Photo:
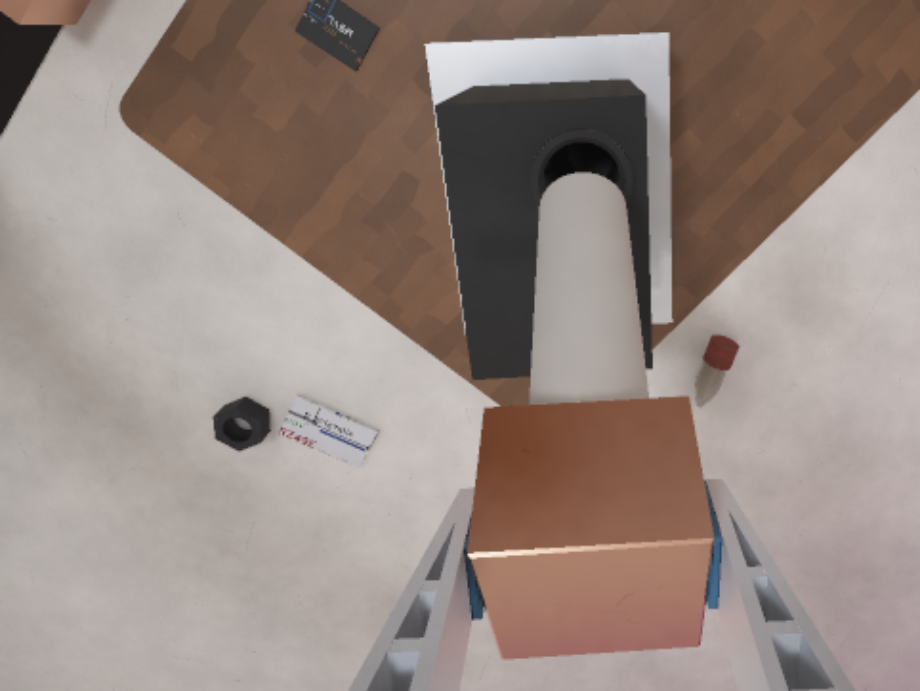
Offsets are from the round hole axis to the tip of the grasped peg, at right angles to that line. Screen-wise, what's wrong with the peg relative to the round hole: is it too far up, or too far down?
It's too far down on the screen.
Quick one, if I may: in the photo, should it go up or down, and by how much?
Up, 2.7 mm
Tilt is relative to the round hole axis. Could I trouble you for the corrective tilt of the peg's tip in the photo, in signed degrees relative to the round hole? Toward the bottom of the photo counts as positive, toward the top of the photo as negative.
+19°
